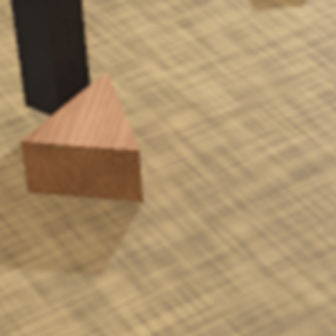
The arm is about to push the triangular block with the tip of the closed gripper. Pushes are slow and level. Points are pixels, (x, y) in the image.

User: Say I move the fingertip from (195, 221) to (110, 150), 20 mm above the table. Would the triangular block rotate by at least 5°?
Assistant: Yes.
